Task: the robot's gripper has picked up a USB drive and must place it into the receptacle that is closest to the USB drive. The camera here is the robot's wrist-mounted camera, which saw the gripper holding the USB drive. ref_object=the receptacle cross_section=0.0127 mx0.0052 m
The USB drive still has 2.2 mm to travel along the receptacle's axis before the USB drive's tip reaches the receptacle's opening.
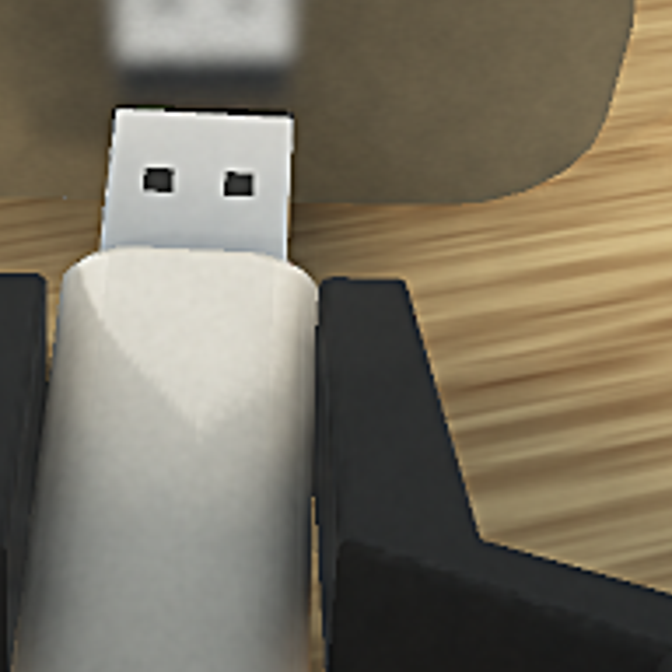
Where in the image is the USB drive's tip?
(203, 130)
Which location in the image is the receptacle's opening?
(202, 131)
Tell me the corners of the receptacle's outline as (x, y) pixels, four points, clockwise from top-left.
(111, 106), (294, 110), (290, 156), (111, 152)
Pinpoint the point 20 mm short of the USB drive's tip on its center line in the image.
(182, 399)
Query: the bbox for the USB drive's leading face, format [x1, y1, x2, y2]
[115, 106, 293, 153]
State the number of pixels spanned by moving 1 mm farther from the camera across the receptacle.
8.8
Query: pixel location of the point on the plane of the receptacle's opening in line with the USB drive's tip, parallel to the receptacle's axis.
(204, 104)
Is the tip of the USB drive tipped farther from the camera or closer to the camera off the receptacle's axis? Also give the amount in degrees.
3° closer
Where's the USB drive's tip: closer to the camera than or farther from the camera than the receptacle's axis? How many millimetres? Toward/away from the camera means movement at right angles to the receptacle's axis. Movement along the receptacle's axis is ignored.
3.0 mm closer
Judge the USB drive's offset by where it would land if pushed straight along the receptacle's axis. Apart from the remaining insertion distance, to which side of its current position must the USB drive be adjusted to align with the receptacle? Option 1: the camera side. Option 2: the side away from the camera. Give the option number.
2
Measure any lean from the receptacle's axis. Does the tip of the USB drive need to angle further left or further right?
Further left
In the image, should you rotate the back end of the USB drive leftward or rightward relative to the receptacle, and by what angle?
Rightward, 2°
